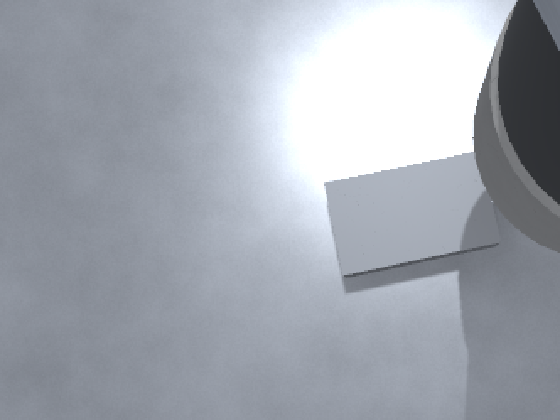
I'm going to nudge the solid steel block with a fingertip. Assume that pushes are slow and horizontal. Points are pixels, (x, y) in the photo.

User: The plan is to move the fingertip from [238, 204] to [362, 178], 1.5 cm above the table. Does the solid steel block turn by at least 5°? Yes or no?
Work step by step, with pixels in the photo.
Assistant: In the photo, it goes mostly right.
The center of mass is at [411, 215].
The push's line passes above the center of mass.
Pushing right, above the center of mass, turns it clockwise.
Answer: Yes
